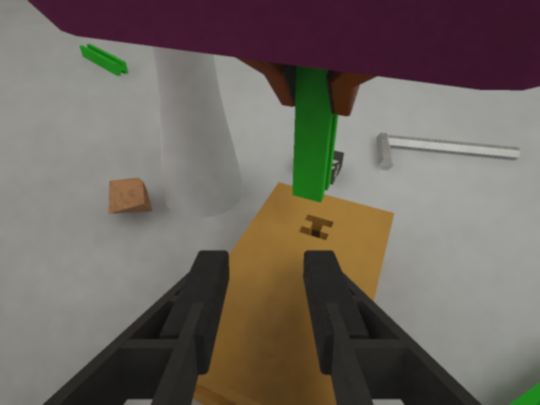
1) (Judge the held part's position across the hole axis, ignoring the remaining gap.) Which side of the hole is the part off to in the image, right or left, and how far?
Left, 4 mm
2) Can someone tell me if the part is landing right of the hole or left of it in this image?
It's landing left of it.
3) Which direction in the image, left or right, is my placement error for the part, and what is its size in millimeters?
Left, 4 mm
